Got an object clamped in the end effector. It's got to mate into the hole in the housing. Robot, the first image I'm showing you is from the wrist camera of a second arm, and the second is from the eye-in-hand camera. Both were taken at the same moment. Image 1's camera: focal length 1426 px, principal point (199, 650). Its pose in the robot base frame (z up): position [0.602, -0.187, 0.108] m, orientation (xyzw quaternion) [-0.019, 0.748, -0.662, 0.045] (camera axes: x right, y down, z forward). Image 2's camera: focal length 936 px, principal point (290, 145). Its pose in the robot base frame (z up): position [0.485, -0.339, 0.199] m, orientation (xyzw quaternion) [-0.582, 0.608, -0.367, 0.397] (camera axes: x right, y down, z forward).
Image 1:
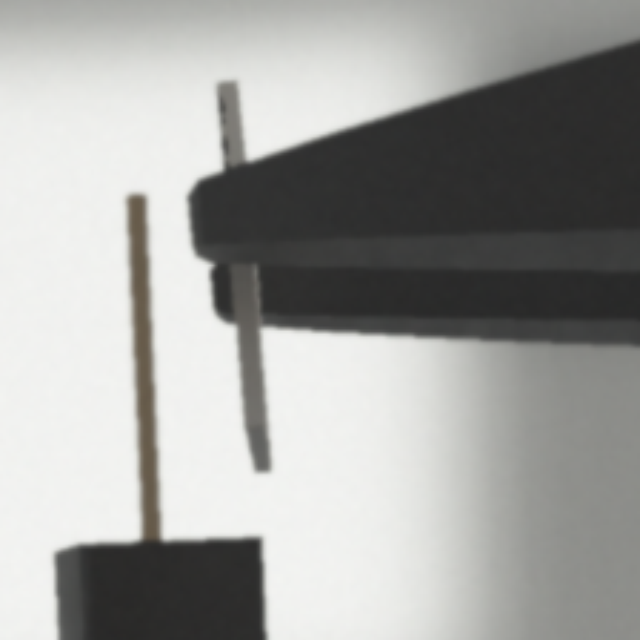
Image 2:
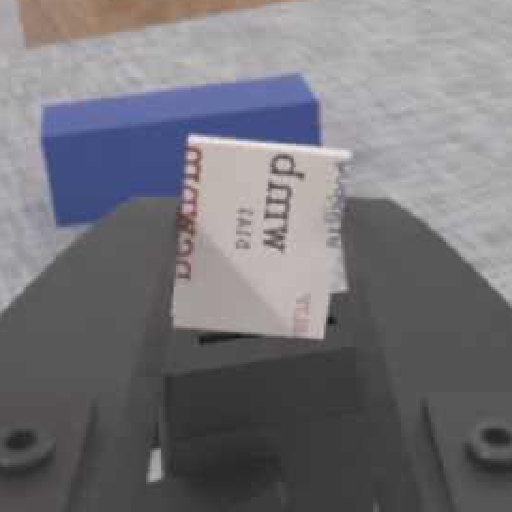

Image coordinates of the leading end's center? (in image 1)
(259, 452)
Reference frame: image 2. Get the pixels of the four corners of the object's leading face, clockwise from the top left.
(174, 320), (322, 332), (323, 339), (173, 327)
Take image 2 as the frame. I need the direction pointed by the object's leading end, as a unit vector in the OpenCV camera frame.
[-0.11, 0.92, 0.36]
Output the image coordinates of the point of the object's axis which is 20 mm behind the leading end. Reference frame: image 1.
(243, 252)
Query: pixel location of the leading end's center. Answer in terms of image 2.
(248, 330)
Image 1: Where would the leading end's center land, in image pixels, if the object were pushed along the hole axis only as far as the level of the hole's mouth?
(263, 538)
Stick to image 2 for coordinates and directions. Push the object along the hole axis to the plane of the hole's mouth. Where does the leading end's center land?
(249, 372)
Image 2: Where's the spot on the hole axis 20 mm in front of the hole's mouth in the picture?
(268, 229)
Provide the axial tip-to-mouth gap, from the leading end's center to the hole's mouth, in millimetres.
8.4
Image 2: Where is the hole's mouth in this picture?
(268, 329)
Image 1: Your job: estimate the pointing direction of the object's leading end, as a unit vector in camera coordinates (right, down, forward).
[0.08, 1.00, -0.05]
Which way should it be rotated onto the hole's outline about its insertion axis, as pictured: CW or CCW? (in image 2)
CCW
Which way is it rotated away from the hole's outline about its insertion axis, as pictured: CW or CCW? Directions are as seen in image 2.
CW
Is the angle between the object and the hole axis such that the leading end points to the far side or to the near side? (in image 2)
Near side
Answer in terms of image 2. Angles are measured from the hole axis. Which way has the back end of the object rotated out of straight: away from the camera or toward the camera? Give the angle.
Away from the camera, 2°
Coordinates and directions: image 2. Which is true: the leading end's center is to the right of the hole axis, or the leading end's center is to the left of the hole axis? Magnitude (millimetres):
3.2 mm left
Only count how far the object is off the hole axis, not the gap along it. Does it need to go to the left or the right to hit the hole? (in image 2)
right
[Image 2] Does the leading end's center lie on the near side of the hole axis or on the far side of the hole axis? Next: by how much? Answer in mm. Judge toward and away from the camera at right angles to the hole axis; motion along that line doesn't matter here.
11.9 mm to the near side
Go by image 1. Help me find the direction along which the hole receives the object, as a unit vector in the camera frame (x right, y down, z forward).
[0.04, 1.00, 0.05]
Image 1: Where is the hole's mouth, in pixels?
(146, 544)
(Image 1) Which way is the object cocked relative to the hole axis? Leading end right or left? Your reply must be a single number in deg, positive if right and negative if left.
2
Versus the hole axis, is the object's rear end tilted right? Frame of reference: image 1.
No
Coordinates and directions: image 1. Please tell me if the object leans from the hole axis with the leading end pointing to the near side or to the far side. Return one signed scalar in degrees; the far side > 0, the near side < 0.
-6
